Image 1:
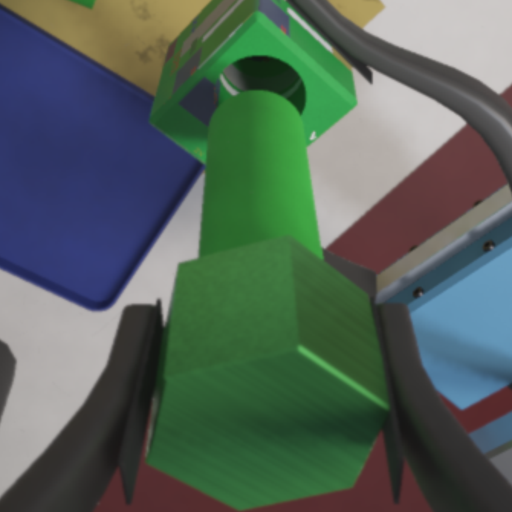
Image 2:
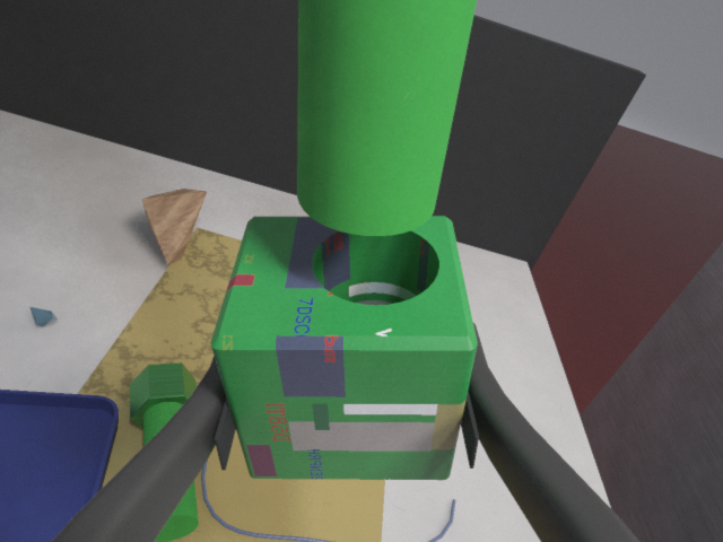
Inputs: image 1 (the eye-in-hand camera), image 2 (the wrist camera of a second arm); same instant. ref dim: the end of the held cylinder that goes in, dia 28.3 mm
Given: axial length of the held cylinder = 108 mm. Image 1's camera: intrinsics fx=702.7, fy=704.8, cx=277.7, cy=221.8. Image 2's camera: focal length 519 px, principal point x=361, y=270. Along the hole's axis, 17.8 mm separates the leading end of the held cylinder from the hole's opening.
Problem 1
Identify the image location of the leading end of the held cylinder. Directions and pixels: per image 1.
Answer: x=256, y=134
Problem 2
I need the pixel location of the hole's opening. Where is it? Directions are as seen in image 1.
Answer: x=260, y=97
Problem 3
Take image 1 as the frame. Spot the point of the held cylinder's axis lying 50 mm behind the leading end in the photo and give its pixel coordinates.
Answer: x=259, y=235
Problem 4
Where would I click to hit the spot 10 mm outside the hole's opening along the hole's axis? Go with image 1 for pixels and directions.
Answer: x=259, y=114
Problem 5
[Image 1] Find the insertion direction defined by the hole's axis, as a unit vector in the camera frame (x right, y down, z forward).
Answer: [0.00, -0.65, 0.76]
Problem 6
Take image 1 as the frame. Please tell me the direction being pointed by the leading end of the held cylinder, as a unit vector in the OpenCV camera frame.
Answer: [-0.04, -0.58, 0.82]
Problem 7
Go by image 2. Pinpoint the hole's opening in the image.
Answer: x=375, y=260
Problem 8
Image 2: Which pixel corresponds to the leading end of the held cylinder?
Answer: x=366, y=196
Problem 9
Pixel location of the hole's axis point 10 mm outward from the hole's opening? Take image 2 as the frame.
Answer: x=376, y=225
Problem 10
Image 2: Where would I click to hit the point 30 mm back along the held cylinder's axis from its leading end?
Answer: x=382, y=43
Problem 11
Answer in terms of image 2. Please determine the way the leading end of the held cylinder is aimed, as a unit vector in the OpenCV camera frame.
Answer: [-0.08, 0.78, 0.63]
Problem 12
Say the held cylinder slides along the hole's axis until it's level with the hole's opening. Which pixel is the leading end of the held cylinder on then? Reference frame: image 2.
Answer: x=366, y=262
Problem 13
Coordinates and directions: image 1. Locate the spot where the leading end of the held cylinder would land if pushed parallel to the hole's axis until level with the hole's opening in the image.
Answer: x=257, y=103
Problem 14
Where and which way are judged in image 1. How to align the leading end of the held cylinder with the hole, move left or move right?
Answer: Right
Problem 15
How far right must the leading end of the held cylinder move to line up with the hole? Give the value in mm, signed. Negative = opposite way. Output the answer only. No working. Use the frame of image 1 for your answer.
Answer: 1
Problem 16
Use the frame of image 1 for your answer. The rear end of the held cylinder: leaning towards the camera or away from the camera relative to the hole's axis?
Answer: Towards
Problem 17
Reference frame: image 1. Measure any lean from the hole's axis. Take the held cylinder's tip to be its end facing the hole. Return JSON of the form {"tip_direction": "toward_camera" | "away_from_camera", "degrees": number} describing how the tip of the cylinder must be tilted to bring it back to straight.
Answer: {"tip_direction": "toward_camera", "degrees": 5}
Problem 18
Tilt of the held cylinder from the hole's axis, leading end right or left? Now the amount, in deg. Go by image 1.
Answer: Left, 2°
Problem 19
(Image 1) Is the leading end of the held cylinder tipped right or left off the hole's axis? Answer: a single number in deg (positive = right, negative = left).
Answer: -2
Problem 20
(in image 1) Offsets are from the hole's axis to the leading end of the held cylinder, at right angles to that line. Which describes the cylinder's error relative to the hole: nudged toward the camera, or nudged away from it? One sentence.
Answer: It's nudged away from the camera.
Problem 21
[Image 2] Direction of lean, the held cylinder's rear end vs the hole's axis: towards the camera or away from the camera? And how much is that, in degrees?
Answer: Away, 2°
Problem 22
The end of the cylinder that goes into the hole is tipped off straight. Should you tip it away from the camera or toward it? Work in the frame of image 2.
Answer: away
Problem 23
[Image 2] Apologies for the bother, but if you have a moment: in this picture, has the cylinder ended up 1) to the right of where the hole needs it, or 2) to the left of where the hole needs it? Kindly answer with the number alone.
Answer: 2
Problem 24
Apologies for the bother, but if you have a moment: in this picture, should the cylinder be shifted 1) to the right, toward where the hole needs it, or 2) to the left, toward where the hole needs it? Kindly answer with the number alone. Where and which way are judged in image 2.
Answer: 1
